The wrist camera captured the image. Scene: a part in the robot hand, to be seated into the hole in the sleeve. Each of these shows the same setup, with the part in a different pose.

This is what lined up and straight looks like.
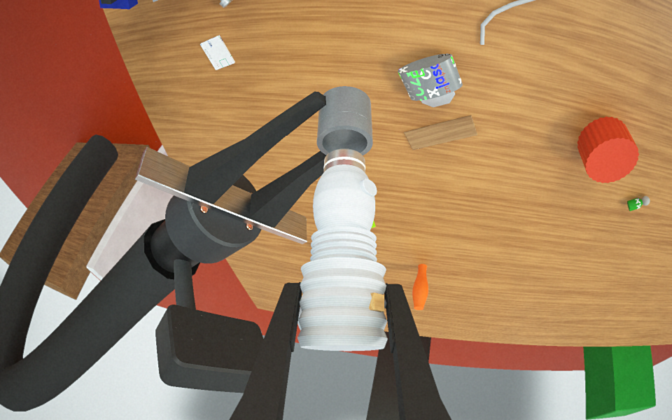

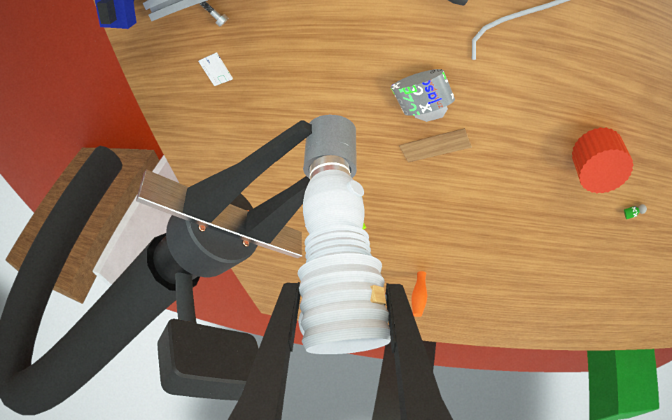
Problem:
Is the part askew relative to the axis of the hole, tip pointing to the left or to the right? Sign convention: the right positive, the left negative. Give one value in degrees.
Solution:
-6
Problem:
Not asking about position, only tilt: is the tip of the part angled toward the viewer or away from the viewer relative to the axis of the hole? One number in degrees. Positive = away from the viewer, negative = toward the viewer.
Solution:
5
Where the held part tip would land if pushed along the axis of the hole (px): (329, 161)
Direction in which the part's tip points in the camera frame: [-0.10, -0.84, 0.53]

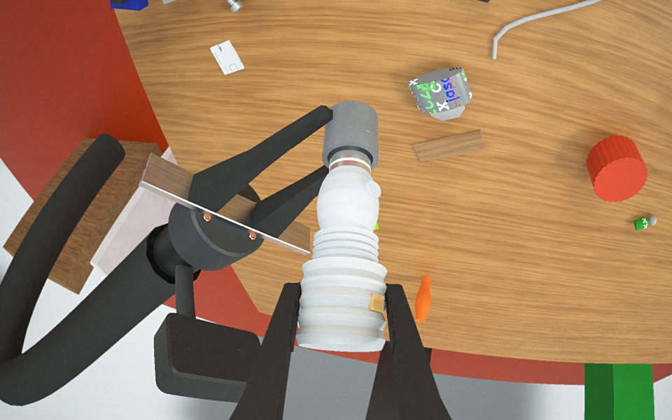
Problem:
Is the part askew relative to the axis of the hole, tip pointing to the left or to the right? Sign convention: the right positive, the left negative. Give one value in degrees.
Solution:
0
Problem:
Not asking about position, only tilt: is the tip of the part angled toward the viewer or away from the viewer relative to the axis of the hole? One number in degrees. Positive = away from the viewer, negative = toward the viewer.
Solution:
0
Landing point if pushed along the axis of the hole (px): (350, 158)
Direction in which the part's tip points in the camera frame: [0.06, -0.89, 0.46]

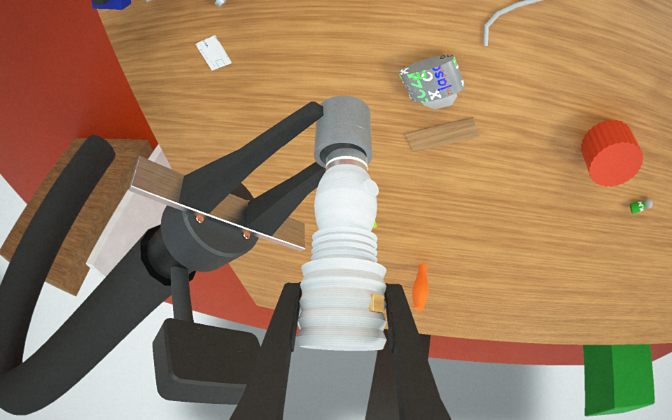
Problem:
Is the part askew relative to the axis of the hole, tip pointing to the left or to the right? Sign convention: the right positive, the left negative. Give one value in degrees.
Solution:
1
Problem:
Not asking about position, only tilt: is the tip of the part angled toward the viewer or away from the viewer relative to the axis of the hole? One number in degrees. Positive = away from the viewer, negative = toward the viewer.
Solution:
0
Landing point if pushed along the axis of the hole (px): (346, 158)
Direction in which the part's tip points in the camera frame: [0.03, -0.90, 0.44]

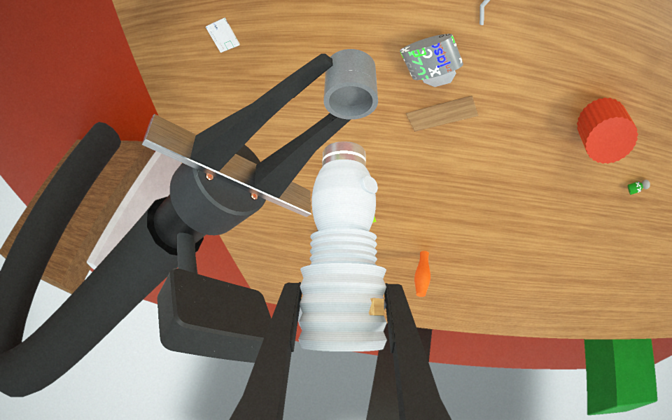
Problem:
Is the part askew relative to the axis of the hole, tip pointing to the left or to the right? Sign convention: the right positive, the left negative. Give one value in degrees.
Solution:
0
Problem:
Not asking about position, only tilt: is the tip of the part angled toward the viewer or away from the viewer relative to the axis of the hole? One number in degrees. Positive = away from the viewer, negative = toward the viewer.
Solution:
-7
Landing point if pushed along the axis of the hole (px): (344, 102)
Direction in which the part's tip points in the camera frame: [0.01, -0.94, 0.33]
